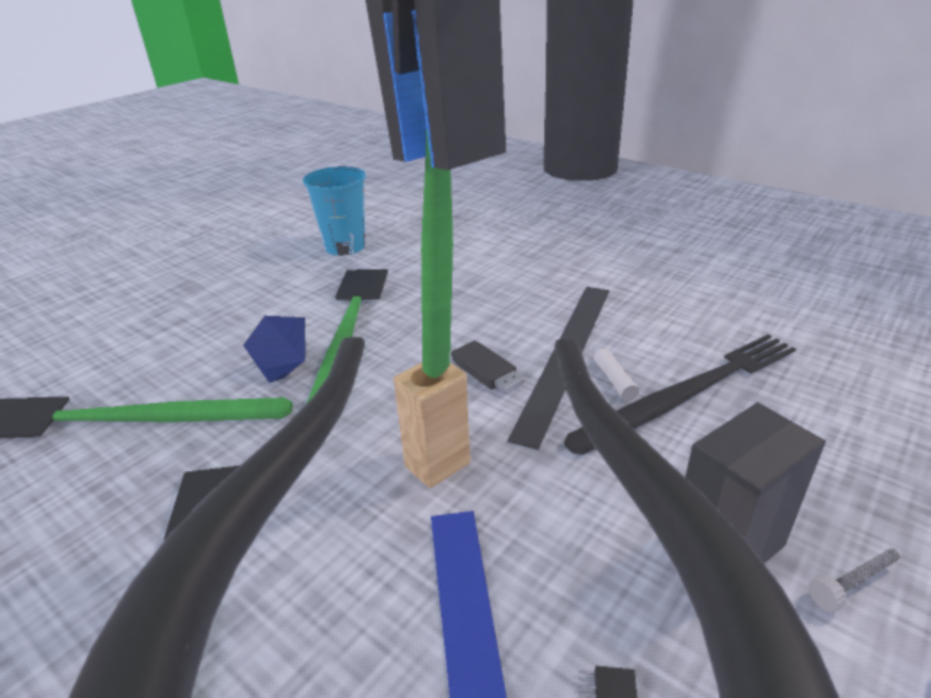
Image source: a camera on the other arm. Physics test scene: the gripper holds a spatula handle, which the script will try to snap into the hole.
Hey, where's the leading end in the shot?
(436, 372)
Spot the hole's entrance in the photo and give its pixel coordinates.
(429, 375)
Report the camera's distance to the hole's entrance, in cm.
27.1 cm
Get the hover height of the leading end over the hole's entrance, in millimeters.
3
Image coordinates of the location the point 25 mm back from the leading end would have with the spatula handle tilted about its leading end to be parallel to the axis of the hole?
(432, 322)
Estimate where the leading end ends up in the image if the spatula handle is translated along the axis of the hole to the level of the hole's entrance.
(436, 377)
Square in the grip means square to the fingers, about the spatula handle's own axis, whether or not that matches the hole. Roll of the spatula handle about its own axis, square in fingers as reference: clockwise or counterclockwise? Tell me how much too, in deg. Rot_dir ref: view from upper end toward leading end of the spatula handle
0°
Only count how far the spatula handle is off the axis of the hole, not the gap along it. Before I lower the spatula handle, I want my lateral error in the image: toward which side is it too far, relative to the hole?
The right.
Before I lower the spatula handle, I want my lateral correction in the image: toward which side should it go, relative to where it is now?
The left.
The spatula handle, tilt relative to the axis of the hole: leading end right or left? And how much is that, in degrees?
4° left
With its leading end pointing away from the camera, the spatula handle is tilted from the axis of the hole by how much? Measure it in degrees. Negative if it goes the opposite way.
7
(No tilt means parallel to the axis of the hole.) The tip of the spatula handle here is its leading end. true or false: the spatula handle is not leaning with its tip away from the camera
false
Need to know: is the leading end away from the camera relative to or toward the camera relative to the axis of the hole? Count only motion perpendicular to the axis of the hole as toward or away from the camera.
Toward
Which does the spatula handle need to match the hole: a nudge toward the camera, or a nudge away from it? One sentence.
It needs a nudge away from the camera.
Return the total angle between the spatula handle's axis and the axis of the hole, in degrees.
8
